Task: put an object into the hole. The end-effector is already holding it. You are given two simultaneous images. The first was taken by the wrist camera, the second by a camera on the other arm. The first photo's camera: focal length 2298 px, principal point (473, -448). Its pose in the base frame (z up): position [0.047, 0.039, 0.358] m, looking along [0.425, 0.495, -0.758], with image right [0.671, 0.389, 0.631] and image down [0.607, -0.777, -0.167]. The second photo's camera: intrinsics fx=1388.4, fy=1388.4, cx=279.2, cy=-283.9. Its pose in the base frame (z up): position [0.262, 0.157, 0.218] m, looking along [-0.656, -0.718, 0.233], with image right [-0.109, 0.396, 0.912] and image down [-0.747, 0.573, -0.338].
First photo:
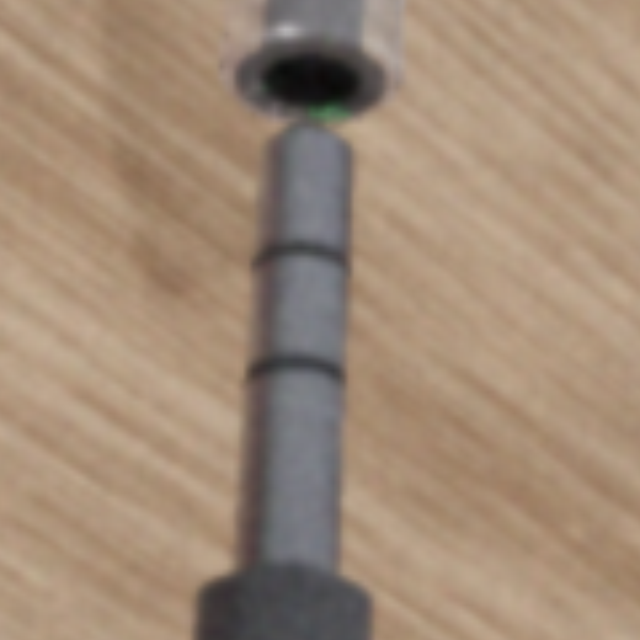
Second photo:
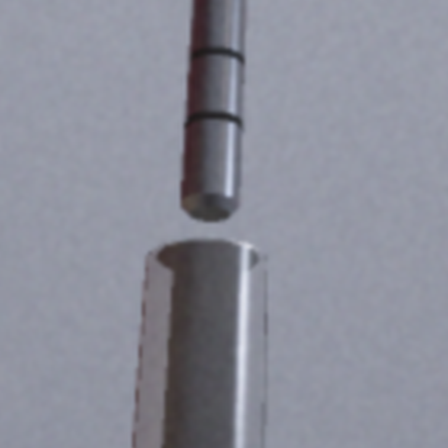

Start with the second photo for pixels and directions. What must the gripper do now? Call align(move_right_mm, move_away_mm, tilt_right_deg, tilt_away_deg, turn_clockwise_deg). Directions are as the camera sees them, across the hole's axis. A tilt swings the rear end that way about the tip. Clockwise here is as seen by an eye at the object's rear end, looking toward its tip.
align(0.0, 0.0, 0, 0, 0)
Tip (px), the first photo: (307, 141)
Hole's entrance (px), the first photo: (310, 81)
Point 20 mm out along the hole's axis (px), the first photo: (296, 360)
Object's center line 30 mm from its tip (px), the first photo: (284, 601)
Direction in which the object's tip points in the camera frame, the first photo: [-0.01, -0.71, 0.70]
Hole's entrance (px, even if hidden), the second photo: (207, 258)
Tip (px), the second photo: (209, 214)
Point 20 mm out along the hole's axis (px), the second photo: (215, 77)
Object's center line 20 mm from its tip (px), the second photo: (217, 39)
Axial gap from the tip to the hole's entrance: 4.6 mm
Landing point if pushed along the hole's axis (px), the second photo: (207, 258)
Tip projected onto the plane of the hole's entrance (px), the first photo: (310, 81)
